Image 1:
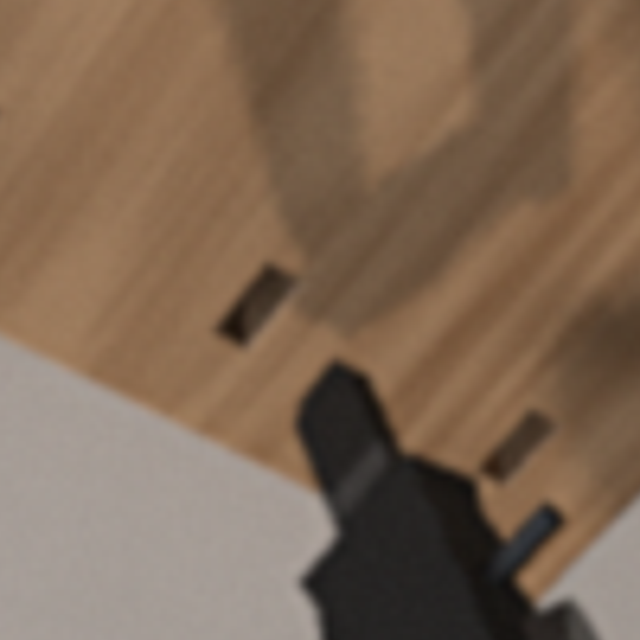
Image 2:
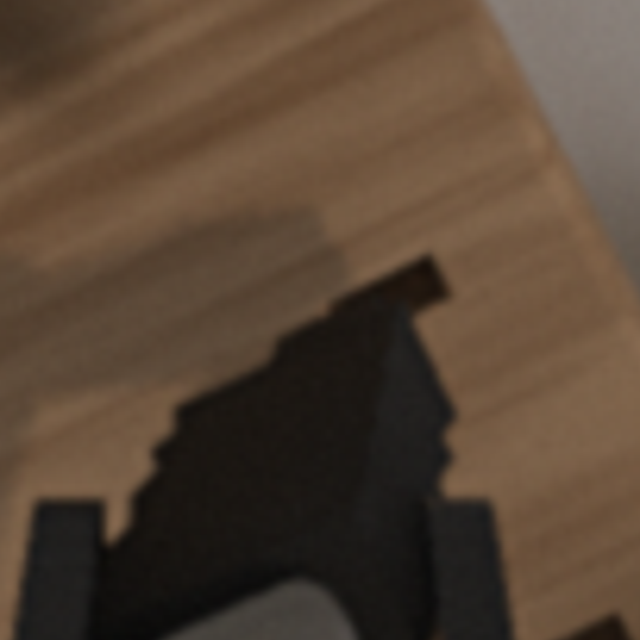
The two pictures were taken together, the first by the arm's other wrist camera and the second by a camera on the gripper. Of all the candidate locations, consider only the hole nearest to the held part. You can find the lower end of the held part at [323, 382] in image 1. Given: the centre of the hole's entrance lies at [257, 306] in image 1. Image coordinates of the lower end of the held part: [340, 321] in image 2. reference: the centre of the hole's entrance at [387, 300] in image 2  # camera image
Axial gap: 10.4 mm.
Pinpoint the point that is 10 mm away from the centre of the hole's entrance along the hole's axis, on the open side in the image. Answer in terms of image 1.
[266, 372]
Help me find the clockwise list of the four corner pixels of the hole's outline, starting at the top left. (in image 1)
[268, 262], [302, 281], [247, 349], [213, 331]
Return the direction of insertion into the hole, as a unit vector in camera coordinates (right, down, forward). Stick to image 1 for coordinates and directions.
[-0.14, -0.67, 0.73]
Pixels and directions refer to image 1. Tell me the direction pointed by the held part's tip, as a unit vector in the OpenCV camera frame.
[-0.31, -0.71, 0.63]
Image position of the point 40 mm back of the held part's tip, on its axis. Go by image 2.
[273, 551]
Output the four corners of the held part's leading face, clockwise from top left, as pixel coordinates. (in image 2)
[300, 325], [368, 293], [380, 317], [311, 350]
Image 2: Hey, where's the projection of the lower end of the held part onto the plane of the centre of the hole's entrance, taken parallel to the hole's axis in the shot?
[335, 257]
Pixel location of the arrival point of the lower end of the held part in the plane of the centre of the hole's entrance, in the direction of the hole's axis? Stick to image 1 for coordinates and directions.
[312, 314]
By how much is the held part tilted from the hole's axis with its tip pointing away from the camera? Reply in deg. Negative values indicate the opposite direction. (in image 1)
-6
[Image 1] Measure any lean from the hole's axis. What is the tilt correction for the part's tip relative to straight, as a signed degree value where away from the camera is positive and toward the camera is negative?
+6°
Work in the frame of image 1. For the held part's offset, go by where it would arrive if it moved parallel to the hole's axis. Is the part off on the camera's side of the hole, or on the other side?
the other side
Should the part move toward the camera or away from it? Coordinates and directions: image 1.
toward
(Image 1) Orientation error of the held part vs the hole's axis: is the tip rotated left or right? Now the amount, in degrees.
Left, 10°
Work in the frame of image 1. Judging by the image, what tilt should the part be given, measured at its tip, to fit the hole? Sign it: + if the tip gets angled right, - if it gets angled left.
10°
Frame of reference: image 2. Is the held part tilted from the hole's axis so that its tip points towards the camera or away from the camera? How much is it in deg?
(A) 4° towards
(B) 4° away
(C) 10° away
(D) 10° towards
C
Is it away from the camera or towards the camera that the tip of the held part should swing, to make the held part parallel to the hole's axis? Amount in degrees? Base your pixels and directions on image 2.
Towards, 10°
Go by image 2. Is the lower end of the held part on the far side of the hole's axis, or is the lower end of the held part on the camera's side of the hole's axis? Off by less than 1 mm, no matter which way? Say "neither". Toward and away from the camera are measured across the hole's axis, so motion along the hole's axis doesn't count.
Camera's side
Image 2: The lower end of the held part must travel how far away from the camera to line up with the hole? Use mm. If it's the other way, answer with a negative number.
3.6
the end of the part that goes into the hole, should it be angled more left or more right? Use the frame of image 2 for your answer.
left
